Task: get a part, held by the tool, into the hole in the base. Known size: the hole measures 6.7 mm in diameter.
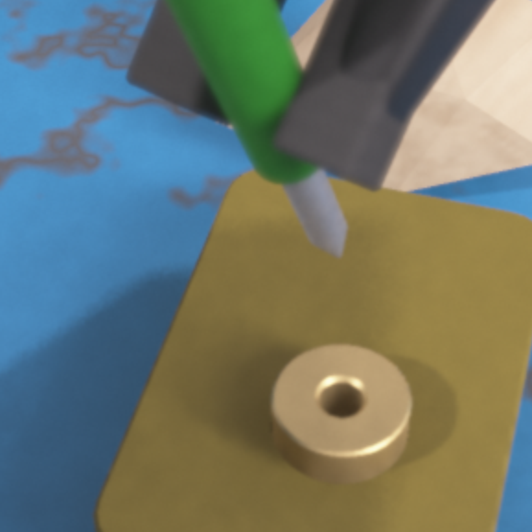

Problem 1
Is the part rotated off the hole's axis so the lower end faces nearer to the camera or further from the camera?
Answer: Further
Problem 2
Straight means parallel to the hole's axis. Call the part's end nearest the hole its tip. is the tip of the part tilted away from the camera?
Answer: yes
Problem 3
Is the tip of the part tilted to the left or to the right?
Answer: The tip is tilted to the right.
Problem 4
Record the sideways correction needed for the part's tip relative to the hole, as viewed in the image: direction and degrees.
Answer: Left, 12°
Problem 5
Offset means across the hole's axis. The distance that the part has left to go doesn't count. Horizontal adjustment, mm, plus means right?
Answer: 1.4 mm
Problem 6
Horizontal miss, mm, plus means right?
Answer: -1.4 mm
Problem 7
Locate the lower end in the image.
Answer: (338, 255)
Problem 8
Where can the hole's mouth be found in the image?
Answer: (341, 396)
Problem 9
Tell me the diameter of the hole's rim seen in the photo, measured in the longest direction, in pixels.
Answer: 45 px
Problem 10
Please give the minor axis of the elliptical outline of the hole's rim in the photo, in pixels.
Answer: 36 px
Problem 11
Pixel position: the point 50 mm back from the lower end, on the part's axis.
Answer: (238, 37)
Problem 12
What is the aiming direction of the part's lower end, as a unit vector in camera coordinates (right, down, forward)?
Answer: [0.21, 0.36, 0.91]
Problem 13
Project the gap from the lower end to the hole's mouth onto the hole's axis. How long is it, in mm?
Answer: 31.8 mm
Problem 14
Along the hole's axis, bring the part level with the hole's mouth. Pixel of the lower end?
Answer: (331, 401)
